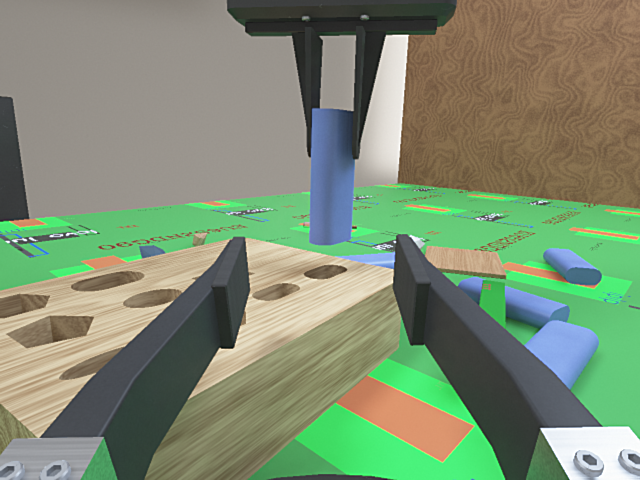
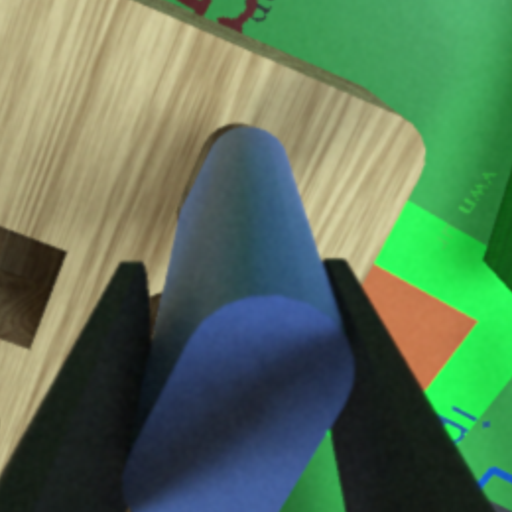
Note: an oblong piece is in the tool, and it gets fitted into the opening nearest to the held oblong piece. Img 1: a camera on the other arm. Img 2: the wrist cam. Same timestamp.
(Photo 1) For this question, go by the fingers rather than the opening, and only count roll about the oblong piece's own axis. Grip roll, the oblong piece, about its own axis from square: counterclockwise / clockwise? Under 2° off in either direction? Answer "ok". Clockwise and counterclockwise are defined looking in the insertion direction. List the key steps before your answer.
Across its tip, its midline runs from (319, 237) to (341, 242)
Square in the fingers, that would run from (317, 239) to (344, 241)
So it's rolled about 26° clockwise
Answer: clockwise

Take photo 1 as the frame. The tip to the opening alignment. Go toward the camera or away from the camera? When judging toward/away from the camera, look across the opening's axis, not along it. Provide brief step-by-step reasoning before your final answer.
Photo 1: tip at (330, 240), opening at (326, 271)
Photo 2: tip at (232, 196), opening at (226, 188)
Let g be the gap along the axis, d the offset away from photo 1's camera, and s the offset to the right in photo 1
s ≈ 2.4 mm
In photo 1 it looks 21.4 mm out along the axis: 0.95 g + 0.3 d = 21.4
In photo 2 it looks 1.9 mm out along the axis: 0.3 g - 0.93 d - 0.2 s = 1.9
Solving: g = 21.2 mm, d = 4.3 mm
Answer: toward

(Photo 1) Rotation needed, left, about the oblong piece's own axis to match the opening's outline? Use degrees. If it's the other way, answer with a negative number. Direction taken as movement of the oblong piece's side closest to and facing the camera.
-3

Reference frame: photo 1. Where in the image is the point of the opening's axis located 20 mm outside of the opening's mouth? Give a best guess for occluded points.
(327, 243)

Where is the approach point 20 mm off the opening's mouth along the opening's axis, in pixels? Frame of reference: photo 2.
(226, 213)

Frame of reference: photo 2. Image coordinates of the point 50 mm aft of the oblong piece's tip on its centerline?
(233, 293)

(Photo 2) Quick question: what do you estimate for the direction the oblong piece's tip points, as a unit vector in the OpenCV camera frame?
[-0.01, -0.29, 0.96]

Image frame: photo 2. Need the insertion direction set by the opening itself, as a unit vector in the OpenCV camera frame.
[-0.01, -0.29, 0.96]

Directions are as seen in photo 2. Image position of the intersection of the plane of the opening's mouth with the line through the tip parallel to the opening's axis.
(232, 171)

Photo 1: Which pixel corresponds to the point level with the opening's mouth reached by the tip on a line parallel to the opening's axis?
(329, 269)

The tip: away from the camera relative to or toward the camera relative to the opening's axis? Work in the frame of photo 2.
toward

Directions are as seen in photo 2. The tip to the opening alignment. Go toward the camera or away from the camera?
away
